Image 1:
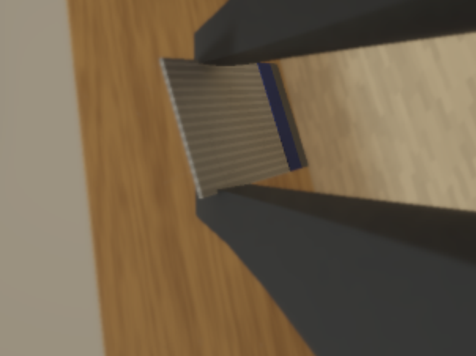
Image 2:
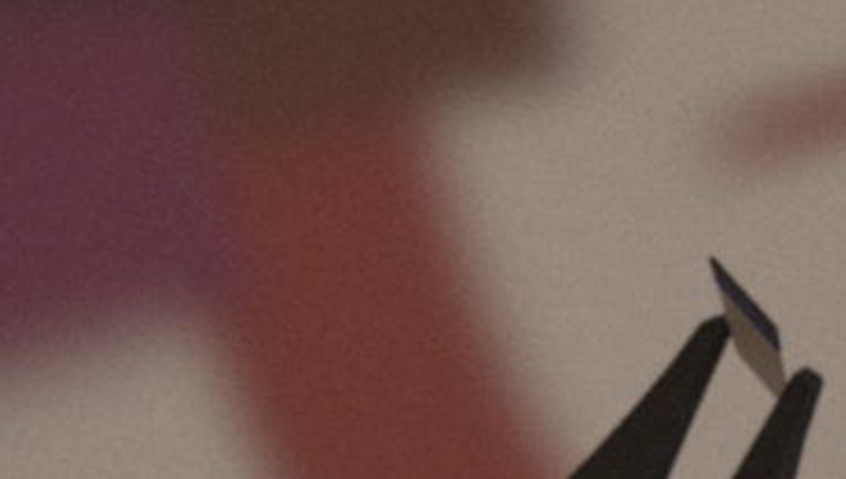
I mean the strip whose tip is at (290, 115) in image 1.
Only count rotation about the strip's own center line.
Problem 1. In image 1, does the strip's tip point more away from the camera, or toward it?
away
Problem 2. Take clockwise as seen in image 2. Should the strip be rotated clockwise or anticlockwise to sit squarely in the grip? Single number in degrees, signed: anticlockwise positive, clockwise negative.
16
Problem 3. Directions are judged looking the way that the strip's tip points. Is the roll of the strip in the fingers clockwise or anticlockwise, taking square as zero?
anticlockwise
